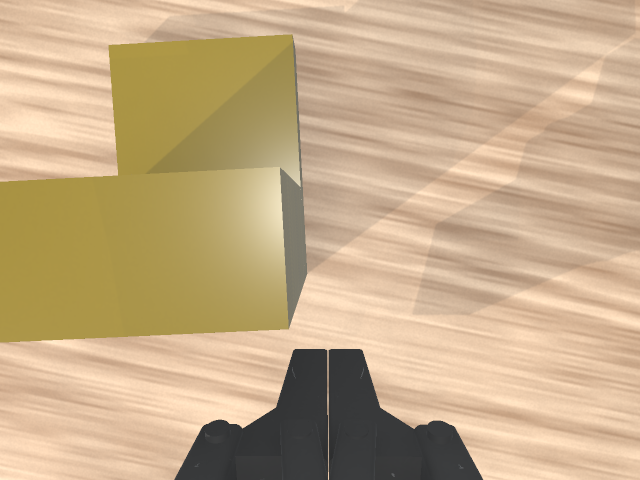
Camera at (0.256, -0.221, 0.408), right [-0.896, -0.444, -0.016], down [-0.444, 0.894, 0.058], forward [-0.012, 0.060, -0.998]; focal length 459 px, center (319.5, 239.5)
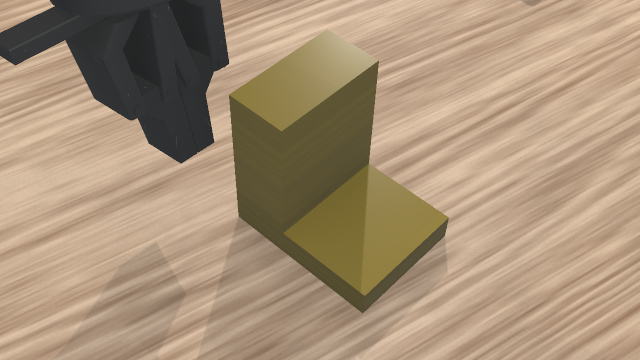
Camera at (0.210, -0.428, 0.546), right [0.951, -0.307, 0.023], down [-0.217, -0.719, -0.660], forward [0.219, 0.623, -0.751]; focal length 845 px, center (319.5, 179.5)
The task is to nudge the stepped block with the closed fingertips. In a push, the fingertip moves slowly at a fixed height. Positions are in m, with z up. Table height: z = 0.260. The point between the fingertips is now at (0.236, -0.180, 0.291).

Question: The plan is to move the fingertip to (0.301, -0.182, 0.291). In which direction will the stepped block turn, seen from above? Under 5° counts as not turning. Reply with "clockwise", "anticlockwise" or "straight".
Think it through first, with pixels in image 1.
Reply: The push goes from (328, 389) to (106, 270).
In image 1, it goes mostly left.
The center of mass is at (194, 211).
The push's line passes below the center of mass.
Pushing left, below the center of mass, turns it clockwise.
Answer: clockwise
